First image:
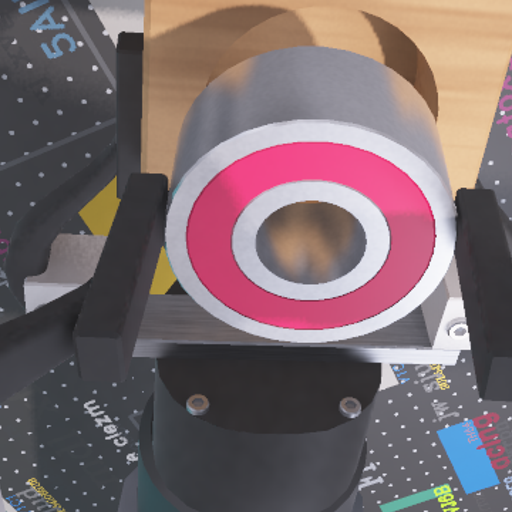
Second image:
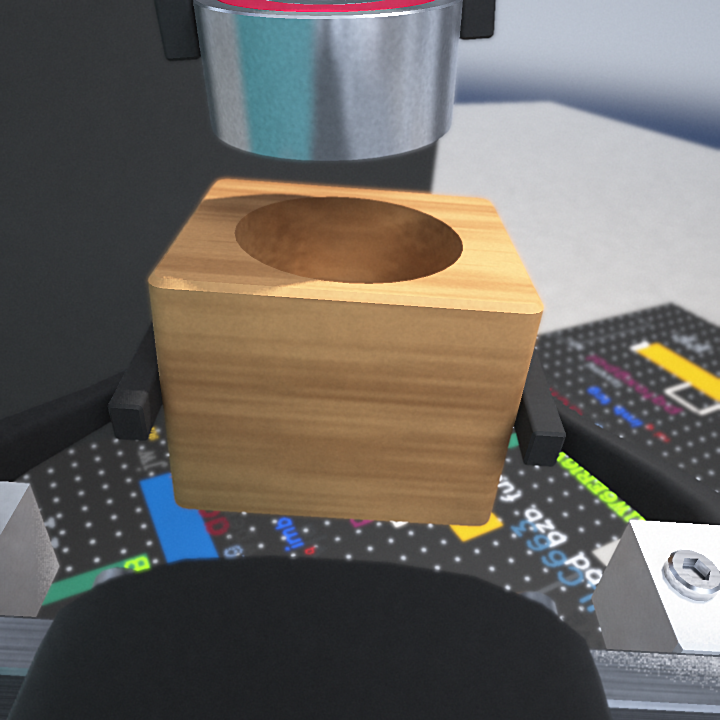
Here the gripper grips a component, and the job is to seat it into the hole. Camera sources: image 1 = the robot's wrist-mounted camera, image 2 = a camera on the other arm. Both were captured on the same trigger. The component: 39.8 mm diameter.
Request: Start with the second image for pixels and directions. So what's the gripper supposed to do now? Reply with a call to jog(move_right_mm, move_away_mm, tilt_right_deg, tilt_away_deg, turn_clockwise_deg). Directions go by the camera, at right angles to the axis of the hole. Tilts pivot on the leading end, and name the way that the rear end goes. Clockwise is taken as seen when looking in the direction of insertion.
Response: jog(4.1, -2.8, 4, 5, 0)
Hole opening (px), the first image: (320, 120)
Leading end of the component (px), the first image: (308, 164)
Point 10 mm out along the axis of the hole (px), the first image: (327, 150)
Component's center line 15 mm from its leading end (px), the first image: (310, 228)
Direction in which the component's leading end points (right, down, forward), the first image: [-0.01, -0.66, 0.75]
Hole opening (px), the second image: (349, 233)
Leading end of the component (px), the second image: (332, 118)
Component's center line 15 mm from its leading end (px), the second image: (329, 17)
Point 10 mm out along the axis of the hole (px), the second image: (353, 178)
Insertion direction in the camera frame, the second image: [-0.07, 0.84, 0.54]
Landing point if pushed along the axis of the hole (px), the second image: (327, 226)
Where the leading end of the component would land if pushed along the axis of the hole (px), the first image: (297, 104)

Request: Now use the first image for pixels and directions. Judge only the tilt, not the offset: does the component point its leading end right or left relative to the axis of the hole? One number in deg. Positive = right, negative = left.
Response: 5

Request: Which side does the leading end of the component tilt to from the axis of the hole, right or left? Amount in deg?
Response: Right, 5°
